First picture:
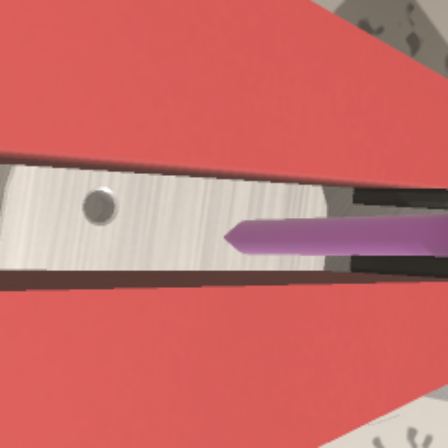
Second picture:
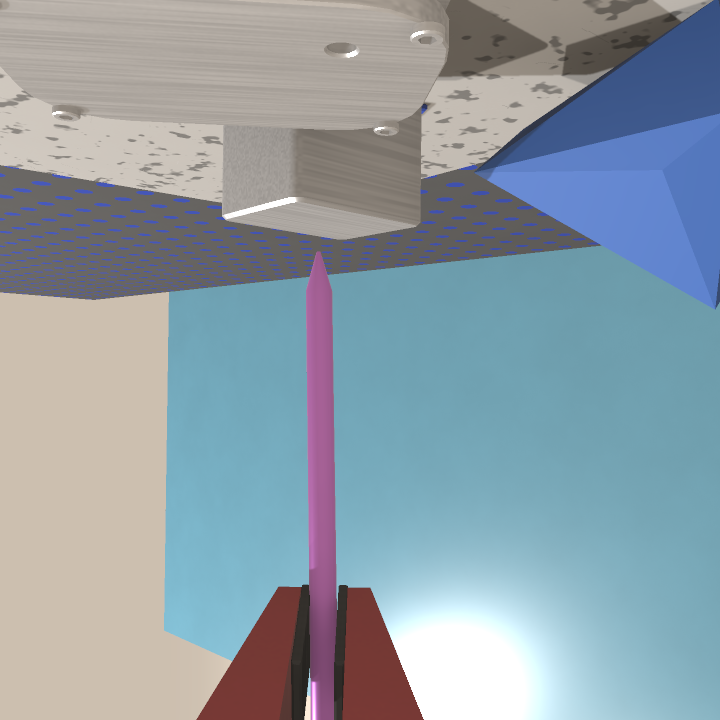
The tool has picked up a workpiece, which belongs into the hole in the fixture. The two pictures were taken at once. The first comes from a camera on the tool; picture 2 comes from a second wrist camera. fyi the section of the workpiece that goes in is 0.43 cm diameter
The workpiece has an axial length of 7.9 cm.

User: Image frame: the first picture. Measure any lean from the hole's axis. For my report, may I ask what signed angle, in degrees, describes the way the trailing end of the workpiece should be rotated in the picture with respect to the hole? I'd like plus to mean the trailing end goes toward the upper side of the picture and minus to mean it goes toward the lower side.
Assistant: -2°
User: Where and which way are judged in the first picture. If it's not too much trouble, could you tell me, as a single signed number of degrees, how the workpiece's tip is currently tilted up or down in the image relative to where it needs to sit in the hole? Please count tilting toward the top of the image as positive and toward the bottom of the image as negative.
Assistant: -2°
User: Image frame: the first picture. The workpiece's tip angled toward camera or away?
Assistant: away
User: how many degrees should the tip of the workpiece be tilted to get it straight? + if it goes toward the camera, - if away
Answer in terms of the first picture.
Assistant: +5°
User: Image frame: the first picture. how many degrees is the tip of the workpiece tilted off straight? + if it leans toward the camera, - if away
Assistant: -5°
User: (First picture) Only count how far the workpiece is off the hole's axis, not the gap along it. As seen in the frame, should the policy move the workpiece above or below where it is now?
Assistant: Above
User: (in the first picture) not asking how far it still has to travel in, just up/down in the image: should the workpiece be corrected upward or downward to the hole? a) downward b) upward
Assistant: b
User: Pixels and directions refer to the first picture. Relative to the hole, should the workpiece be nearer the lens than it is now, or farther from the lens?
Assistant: Nearer
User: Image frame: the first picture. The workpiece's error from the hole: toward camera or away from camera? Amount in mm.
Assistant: Away from camera, 3 mm.
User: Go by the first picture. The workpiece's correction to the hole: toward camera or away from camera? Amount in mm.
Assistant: Toward camera, 3 mm.
